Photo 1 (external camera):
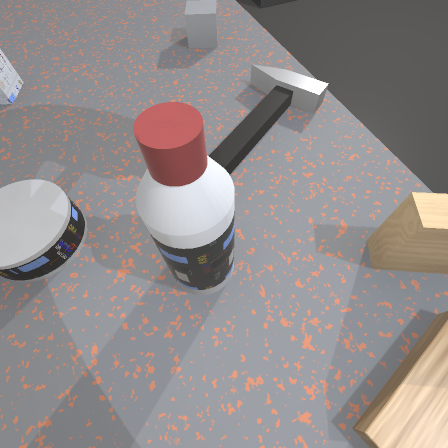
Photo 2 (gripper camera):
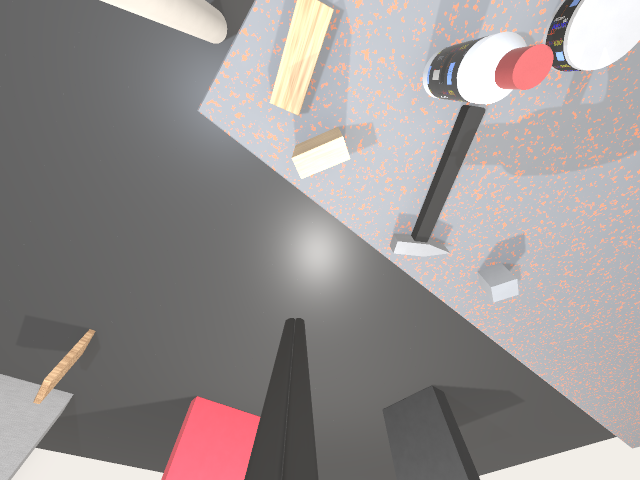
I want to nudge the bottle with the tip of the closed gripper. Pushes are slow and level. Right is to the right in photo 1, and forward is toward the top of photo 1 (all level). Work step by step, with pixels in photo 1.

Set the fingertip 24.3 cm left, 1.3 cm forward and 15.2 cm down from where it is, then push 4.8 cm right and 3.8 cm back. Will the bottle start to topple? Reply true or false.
Center of mass: (194, 229)
Path: (101, 104) to (193, 158)
The push is 13.6 cm up, and the edge of the base is 2.7 cm past the center of mass.
Tipping takes table friction over about 0.2, and most tables have more.
Answer: true
